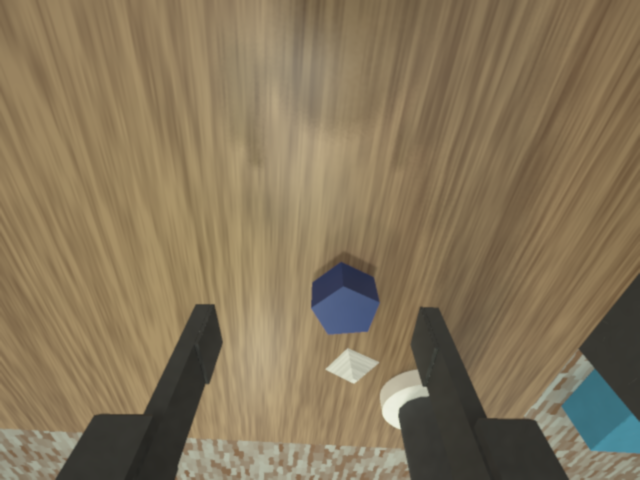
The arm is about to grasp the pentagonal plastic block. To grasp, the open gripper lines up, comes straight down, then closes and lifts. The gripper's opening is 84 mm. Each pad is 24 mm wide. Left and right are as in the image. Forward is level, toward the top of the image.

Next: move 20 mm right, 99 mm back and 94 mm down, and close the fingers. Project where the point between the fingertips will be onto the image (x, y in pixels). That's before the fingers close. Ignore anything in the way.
(342, 322)

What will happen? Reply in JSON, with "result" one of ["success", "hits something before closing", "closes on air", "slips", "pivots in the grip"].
{"result": "success"}

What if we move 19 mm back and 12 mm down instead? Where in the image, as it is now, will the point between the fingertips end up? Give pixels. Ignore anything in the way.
(317, 333)

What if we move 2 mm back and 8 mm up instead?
(316, 344)
